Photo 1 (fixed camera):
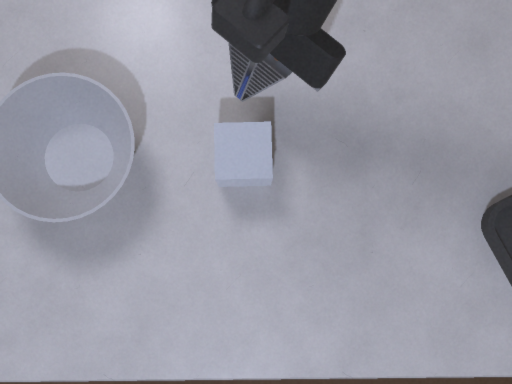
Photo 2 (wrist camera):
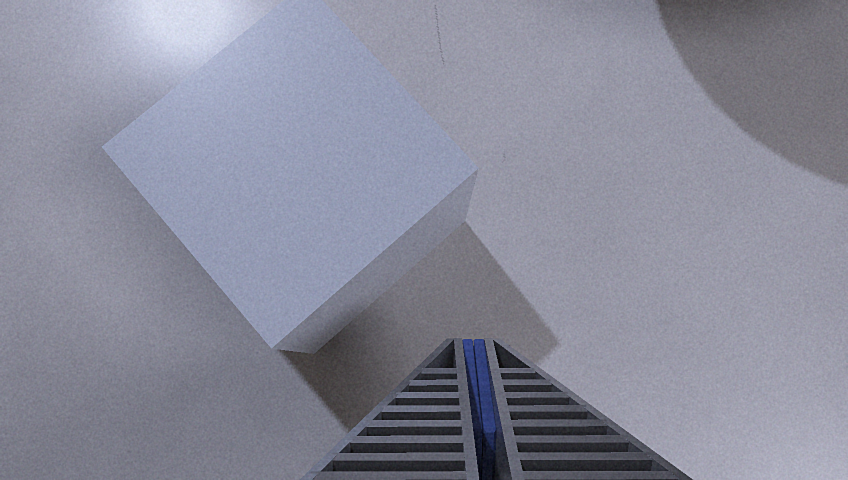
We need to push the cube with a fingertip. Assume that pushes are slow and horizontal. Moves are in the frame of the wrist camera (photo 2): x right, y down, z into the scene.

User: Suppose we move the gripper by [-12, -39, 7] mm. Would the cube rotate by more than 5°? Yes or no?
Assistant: Yes
